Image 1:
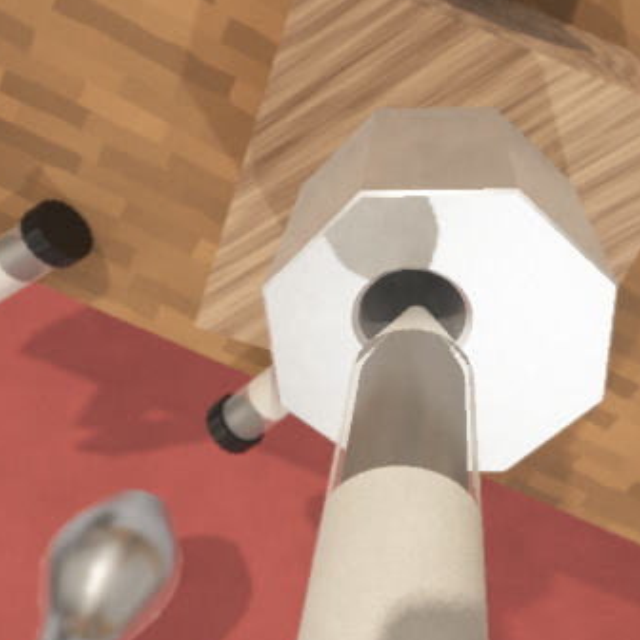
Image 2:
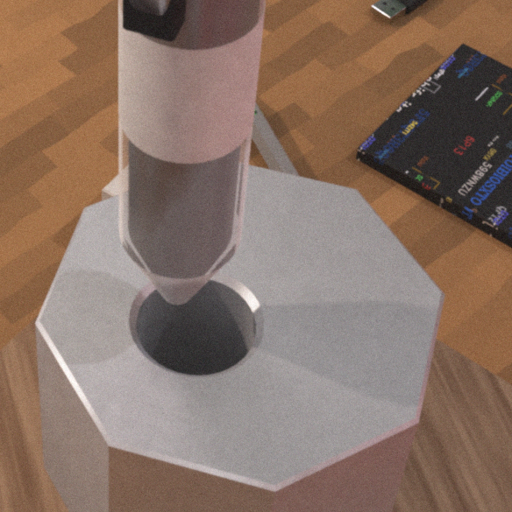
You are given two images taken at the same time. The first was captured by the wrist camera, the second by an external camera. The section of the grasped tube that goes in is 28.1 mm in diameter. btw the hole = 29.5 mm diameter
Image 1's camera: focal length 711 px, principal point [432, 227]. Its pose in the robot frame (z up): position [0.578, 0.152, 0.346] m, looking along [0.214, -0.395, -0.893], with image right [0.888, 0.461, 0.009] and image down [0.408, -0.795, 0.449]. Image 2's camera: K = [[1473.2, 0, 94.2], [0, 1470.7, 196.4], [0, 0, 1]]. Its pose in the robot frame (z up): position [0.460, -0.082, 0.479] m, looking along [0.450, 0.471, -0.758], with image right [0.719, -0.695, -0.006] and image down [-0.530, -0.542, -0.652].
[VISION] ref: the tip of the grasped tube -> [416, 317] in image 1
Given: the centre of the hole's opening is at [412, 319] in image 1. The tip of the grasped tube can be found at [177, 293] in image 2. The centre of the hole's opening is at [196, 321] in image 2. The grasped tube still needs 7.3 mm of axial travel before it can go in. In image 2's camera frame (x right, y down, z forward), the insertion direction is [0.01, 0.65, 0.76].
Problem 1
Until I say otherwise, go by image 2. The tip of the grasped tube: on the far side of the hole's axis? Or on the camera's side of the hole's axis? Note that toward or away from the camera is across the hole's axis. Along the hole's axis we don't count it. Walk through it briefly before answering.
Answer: Image 2: leading end at [177, 293], hole at [196, 321]
Image 1: leading end at [416, 317], hole at [412, 319]
Let g be the gap along the axis, d the offset away from image 2's camera, and s the offset to the right in image 2
s ≈ -5.2 mm
In image 2 it looks 6.4 mm out along the axis: 0.59 g + 0.81 d + 0.01 s = 6.4
In image 1 it looks -0.6 mm out along the axis: 0.56 g - 0.21 d + 0.8 s = -0.6
Solving: g = 7.3 mm, d = 2.6 mm
Answer: far side
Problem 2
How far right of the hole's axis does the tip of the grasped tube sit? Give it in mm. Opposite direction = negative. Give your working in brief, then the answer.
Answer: Leading end at [177, 293], hole at [196, 321]
Gap along the axis ≈ 7.3 mm
Pushed straight in, it lands at [175, 310]
Its miss has a component of 21.2 px left
Scale that way ≈ 4.08 px/mm
Offset = 21.2 / 4.08 = 5.2 mm
Answer: -5.2
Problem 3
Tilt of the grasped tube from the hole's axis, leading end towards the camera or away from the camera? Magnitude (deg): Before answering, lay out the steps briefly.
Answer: Leading end at [177, 293]
50 mm back along its center line: [183, 159]
If it were straight, that would be at [185, 154]
The difference has a component of 5.0 px towards the camera
At about 3.41 px/mm, that's 5.0 / 3.41 = 1.5 mm
Its rear end leans asin(1.5 / 50) = 2° that way, so its leading end points away from the camera
Answer: away, 2°
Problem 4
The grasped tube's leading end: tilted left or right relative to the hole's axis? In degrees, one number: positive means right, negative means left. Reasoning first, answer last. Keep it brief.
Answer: Leading end at [177, 293]
50 mm back along its center line: [183, 159]
If it were straight, that would be at [185, 154]
The difference has a component of 1.4 px left
At about 4.63 px/mm, that's 1.4 / 4.63 = 0.3 mm
Its rear end leans asin(0.3 / 50) = 0° that way
Answer: 0
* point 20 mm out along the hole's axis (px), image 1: [411, 365]
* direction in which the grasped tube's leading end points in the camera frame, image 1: [0.02, -0.45, 0.89]
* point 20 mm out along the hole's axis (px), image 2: [200, 270]
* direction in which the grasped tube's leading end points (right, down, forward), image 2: [0.01, 0.63, 0.78]
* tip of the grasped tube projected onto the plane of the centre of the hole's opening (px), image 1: [417, 302]
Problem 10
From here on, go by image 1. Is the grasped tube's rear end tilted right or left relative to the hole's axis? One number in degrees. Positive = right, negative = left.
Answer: -2
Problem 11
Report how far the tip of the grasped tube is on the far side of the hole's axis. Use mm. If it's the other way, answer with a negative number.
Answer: -5.7
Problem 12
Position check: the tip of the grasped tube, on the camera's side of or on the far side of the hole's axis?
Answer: camera's side
